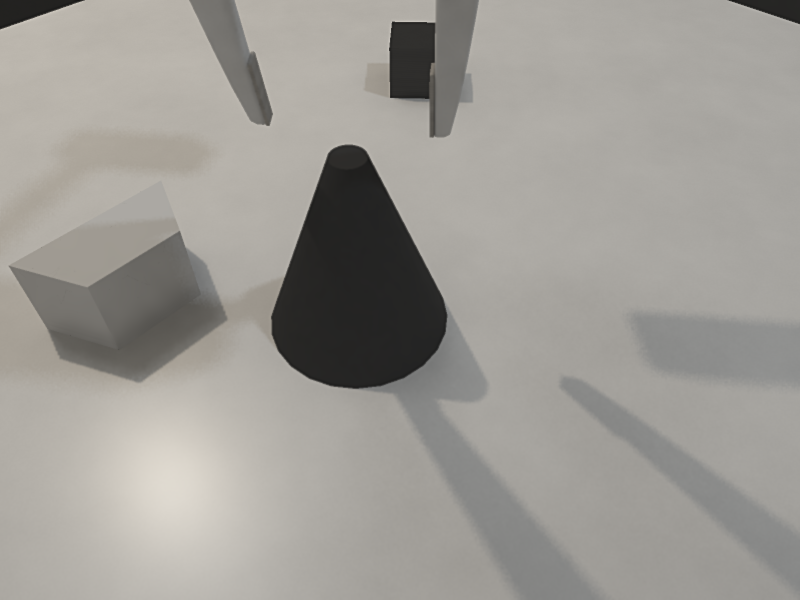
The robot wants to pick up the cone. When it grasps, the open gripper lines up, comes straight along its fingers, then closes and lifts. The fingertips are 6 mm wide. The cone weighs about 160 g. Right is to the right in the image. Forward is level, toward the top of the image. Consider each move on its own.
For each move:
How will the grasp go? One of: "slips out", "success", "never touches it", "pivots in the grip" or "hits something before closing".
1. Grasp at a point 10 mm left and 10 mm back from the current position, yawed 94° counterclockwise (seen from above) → never touches it
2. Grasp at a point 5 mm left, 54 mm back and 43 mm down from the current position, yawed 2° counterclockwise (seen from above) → never touches it
